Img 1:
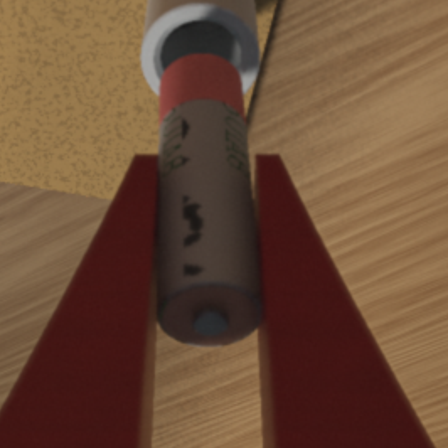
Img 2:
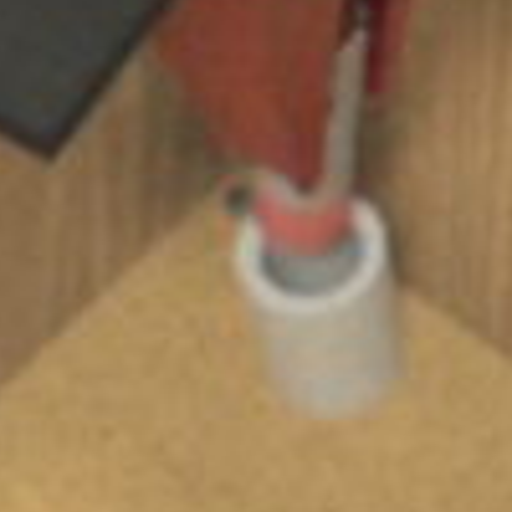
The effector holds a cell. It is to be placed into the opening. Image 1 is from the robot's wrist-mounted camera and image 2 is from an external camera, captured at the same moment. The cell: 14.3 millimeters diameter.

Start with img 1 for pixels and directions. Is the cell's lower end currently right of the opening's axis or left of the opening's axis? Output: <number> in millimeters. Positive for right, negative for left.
0.1
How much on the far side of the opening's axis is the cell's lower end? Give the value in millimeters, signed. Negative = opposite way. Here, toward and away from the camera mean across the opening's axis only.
-0.2
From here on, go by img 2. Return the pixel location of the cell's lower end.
(299, 207)
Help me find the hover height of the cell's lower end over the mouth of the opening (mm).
10.2
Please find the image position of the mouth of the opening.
(309, 246)
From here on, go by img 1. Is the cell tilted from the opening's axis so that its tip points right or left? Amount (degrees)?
1.7° left
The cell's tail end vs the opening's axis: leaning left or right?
right
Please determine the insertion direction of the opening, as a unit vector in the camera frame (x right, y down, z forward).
[0.00, -0.59, 0.81]
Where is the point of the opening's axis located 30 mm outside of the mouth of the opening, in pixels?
(199, 148)
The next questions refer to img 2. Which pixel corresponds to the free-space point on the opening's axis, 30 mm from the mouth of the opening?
(282, 130)
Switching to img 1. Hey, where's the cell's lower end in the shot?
(200, 86)
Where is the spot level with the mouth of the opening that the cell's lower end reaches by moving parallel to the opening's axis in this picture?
(201, 59)
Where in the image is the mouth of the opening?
(200, 60)
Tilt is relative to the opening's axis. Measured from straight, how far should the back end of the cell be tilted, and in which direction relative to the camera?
9.4°, toward the camera
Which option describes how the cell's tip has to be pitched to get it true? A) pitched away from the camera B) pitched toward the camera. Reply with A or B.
A
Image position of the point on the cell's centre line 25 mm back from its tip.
(205, 187)
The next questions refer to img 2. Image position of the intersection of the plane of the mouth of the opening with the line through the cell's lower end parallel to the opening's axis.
(308, 245)
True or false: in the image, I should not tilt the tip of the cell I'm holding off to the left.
True
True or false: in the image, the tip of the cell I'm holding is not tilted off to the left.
False
